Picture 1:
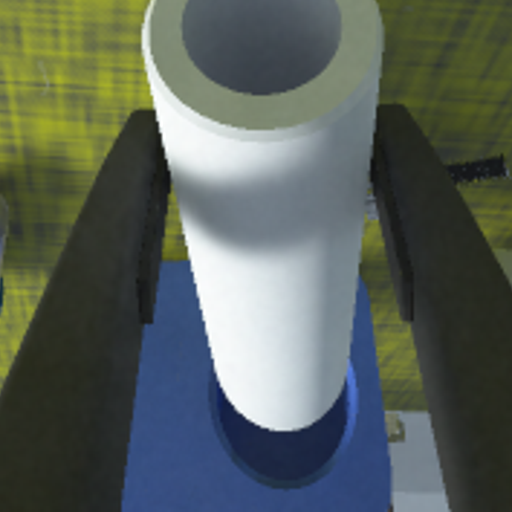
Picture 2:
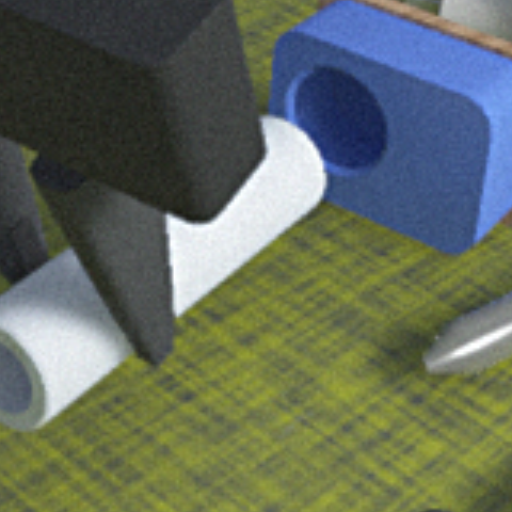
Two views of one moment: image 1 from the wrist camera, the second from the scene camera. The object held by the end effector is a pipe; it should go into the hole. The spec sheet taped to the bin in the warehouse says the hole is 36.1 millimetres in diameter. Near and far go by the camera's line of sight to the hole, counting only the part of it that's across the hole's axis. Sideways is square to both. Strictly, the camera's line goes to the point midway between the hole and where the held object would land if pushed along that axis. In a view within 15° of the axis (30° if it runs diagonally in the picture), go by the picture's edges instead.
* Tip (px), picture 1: (280, 342)
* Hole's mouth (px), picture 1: (282, 388)
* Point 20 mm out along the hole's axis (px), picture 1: (281, 364)
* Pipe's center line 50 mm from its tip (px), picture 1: (275, 257)
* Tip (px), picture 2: (280, 165)
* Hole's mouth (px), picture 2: (336, 121)
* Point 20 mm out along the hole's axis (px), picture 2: (302, 146)
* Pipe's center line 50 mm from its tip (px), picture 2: (184, 237)
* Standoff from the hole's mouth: 33 mm
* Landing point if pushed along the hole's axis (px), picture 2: (335, 124)
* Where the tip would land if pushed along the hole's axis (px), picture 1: (282, 384)
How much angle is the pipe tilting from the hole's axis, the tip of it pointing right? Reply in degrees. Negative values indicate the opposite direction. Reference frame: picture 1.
0
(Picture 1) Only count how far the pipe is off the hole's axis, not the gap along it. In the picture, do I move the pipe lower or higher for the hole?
Move it lower in the picture.
